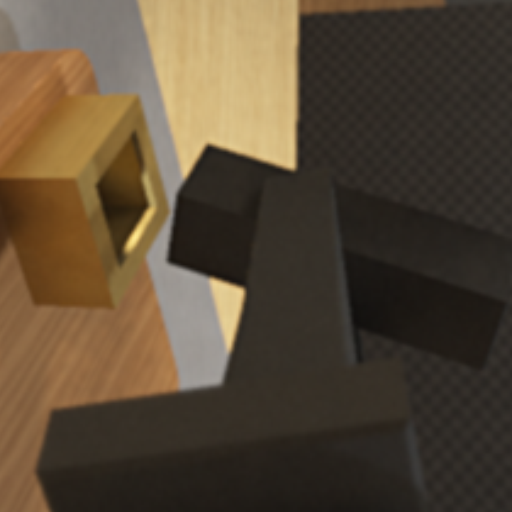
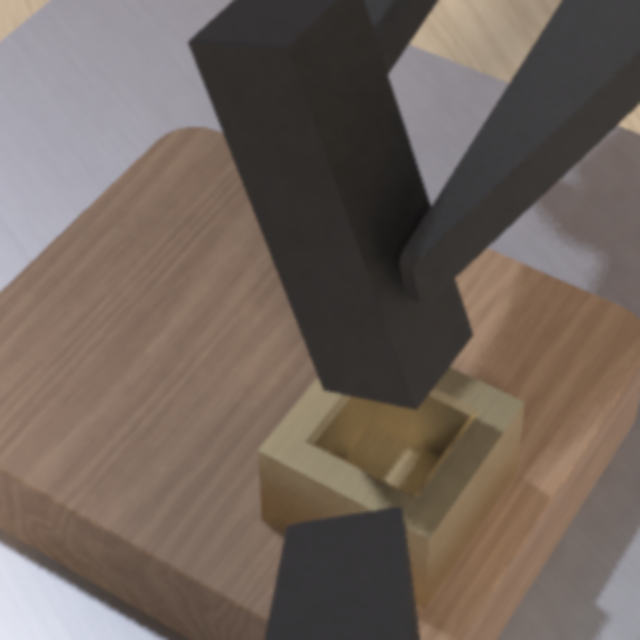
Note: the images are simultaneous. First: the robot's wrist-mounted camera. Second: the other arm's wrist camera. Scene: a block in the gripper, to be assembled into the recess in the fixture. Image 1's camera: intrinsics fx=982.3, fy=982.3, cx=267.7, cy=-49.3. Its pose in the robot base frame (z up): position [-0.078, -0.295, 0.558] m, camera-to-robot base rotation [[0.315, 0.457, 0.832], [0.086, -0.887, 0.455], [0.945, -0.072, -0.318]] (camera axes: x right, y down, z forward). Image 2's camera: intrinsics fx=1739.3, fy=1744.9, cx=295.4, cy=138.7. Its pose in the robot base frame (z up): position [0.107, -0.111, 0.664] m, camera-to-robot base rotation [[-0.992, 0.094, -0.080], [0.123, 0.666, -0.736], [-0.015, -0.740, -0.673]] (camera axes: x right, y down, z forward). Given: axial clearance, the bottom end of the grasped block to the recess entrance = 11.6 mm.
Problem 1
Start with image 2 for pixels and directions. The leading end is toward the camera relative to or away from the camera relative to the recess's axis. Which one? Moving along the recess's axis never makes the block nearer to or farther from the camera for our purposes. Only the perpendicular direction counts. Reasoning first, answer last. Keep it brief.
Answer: Image 2: leading end at (399, 364), recess at (393, 426)
Image 1: leading end at (186, 201), recess at (127, 197)
Let g be the gap along the axis, d the offset away from image 2's camera, and s the offset to the right in image 2
s ≈ 0.5 mm
In image 2 it looks 8.0 mm out along the axis: 0.62 g + 0.78 d = 8.0
In image 1 it looks 10.0 mm out along the axis: 0.89 g - 0.19 d - 0.41 s = 10.0
Solving: g = 11.7 mm, d = 1.0 mm
Answer: away

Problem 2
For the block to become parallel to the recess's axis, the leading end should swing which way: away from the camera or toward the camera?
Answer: away
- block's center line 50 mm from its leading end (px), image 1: (473, 295)
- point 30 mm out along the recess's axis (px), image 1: (289, 198)
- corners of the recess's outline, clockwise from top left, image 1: (134, 134), (154, 206), (120, 262), (98, 186)
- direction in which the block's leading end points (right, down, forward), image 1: [-0.95, -0.26, 0.19]
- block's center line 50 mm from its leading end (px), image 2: (283, 41)
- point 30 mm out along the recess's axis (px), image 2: (398, 273)
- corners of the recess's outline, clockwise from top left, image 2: (373, 364), (471, 411), (413, 491), (313, 440)
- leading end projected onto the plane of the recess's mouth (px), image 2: (397, 420)
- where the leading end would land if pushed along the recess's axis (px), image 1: (125, 200)
